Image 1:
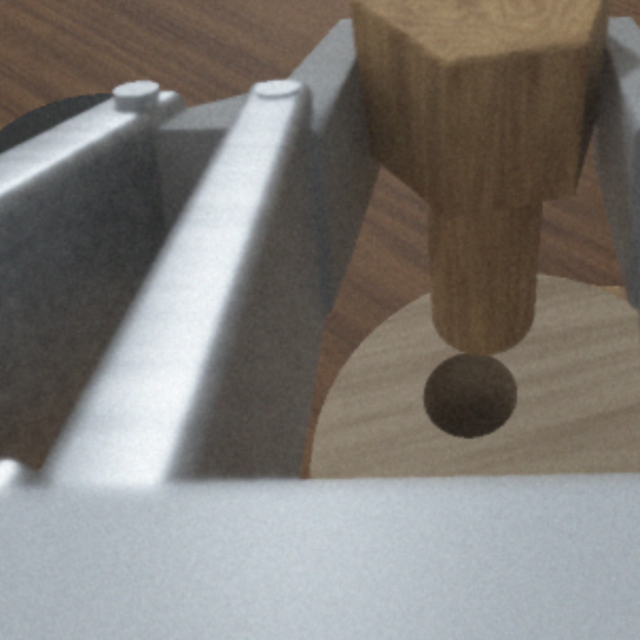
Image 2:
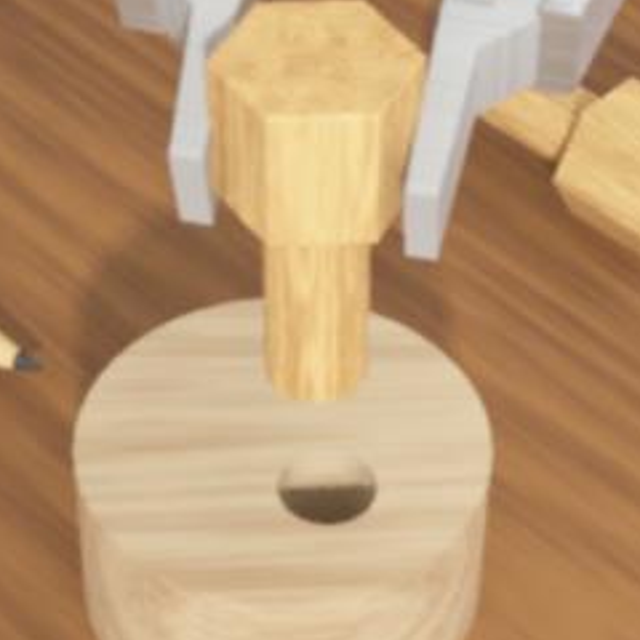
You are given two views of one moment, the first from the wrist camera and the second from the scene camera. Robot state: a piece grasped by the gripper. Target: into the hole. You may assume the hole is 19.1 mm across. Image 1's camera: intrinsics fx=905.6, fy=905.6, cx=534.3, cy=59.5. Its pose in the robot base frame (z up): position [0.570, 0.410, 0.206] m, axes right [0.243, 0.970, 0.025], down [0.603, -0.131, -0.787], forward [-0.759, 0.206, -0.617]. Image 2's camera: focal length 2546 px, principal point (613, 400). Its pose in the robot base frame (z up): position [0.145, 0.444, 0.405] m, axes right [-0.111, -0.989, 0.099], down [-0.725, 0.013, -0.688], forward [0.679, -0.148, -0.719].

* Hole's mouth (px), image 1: (470, 393)
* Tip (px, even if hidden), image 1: (483, 316)
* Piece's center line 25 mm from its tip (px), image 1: (484, 225)
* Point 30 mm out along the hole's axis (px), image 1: (467, 301)
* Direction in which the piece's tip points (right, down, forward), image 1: [-0.04, 0.78, 0.63]
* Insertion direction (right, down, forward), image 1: [-0.03, 0.79, 0.62]
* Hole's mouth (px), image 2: (327, 487)
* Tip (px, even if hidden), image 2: (316, 374)
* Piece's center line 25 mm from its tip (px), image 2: (316, 273)
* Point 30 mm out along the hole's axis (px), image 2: (330, 377)
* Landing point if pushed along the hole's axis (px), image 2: (314, 477)
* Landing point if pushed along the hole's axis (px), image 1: (484, 402)
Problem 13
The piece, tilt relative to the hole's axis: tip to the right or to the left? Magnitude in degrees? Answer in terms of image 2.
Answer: 0.9 deg right
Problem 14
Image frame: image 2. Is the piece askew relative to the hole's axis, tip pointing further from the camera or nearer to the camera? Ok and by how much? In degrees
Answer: 0.9 deg nearer
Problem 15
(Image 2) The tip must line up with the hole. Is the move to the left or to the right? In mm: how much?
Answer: 2.5 mm right
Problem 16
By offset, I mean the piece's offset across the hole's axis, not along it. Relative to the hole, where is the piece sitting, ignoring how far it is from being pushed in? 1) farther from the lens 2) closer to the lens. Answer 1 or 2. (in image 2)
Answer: 1
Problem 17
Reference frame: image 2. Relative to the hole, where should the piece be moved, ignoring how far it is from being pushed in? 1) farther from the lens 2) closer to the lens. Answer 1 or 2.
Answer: 2
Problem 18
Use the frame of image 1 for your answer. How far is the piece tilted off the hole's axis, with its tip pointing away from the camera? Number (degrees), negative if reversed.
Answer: +0.7
